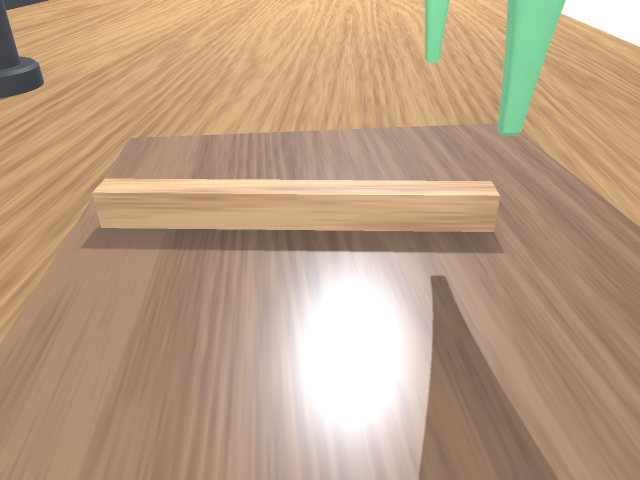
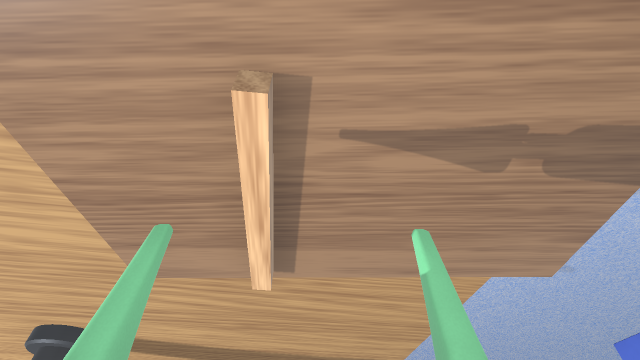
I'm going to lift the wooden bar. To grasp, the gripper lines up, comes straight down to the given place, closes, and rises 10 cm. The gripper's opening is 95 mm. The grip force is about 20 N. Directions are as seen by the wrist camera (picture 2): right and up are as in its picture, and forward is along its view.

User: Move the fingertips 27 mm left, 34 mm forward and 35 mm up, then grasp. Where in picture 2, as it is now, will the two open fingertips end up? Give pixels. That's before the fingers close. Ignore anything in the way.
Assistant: [149, 147] and [338, 151]

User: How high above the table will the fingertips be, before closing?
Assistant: 24 mm

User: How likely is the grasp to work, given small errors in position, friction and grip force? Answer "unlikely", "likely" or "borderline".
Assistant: unlikely

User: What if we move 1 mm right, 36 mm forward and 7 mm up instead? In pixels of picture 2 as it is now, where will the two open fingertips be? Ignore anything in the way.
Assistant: [207, 202] and [394, 206]

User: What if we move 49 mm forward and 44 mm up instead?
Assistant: [213, 133] and [386, 137]

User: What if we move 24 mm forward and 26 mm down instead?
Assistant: [195, 274] and [397, 278]
